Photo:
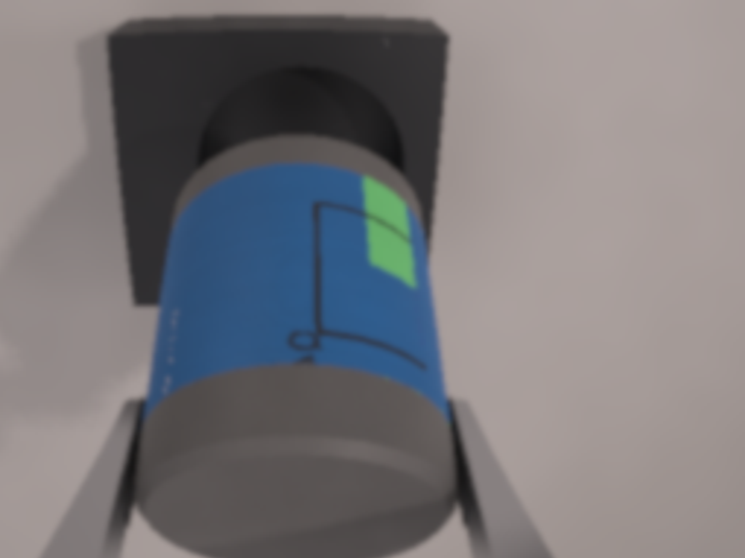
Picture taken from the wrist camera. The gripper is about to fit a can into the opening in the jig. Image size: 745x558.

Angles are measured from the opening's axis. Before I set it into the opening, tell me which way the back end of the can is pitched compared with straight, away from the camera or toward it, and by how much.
Away from the camera by 20°
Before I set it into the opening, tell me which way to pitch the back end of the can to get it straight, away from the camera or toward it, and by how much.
Toward the camera by 20°
